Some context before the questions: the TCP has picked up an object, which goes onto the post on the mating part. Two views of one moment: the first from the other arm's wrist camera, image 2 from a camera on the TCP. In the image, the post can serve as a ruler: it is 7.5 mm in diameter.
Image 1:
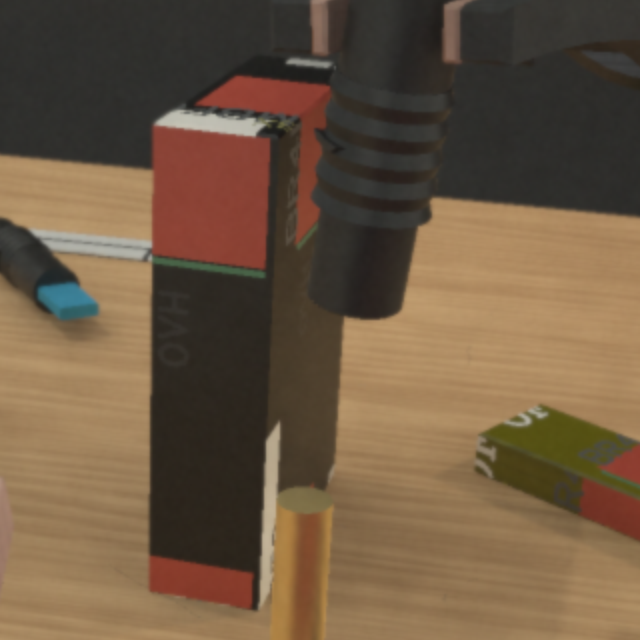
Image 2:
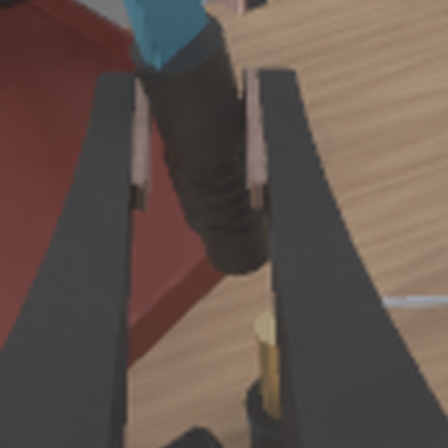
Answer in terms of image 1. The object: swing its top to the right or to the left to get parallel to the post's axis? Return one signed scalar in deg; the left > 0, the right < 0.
6

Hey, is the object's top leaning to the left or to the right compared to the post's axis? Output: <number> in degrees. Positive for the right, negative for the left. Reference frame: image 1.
6

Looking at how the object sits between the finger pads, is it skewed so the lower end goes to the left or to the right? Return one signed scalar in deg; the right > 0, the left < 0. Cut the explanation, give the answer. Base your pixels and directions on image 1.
-12

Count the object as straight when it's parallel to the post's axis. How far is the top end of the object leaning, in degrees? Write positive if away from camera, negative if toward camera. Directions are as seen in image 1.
-3°

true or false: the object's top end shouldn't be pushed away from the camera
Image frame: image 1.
false
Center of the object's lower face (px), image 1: (354, 299)
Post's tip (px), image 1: (304, 500)
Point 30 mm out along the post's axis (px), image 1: (316, 287)
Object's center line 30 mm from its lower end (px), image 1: (396, 66)
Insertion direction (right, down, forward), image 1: [-0.05, 0.92, 0.40]
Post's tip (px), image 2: (273, 326)
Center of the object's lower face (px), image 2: (240, 246)
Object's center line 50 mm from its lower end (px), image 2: (174, 36)
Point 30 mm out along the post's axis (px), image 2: (265, 233)
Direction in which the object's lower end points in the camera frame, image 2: [0.22, 0.75, 0.63]
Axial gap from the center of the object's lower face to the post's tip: 28.8 mm
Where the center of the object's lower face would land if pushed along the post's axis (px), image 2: (251, 336)
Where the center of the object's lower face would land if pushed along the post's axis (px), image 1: (340, 503)
